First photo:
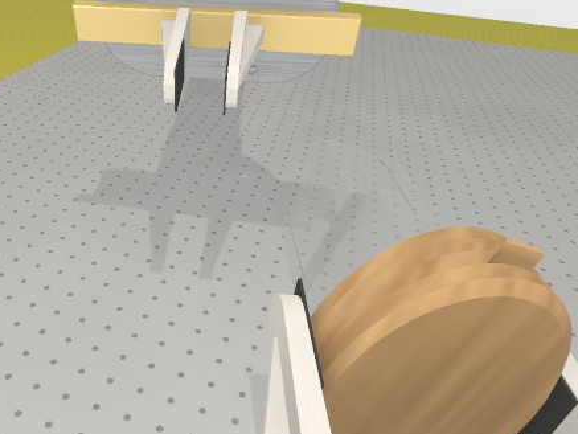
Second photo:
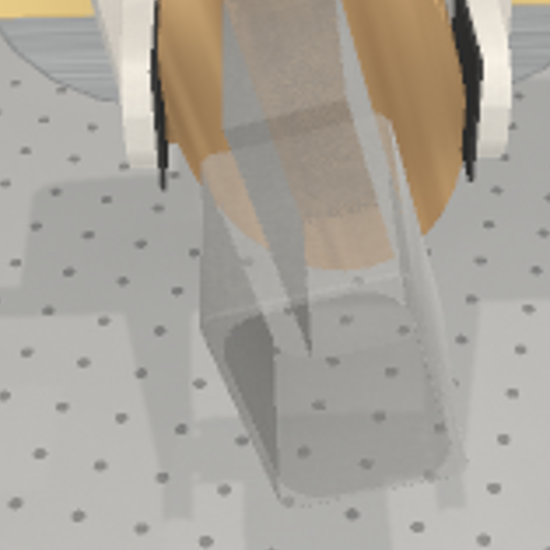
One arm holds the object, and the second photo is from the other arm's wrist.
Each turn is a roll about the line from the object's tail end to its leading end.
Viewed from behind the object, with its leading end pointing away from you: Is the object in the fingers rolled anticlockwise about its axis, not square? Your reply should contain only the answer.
No
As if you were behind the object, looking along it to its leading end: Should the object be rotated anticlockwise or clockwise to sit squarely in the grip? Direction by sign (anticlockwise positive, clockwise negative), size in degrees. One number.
15
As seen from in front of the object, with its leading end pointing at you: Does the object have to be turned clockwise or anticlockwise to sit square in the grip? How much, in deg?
Clockwise, 15°
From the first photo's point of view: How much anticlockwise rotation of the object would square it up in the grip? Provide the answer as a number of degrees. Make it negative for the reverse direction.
15
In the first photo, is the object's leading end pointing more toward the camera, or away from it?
Away
